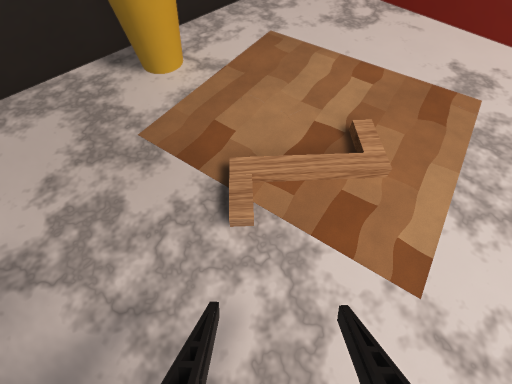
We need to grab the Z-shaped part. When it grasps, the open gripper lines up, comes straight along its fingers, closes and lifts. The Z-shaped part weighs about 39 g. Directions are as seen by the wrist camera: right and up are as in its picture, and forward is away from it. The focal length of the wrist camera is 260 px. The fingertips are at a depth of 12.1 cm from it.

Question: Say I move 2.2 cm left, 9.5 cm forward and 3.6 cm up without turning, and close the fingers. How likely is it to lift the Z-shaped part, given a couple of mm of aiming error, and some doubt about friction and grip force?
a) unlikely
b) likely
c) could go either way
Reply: b
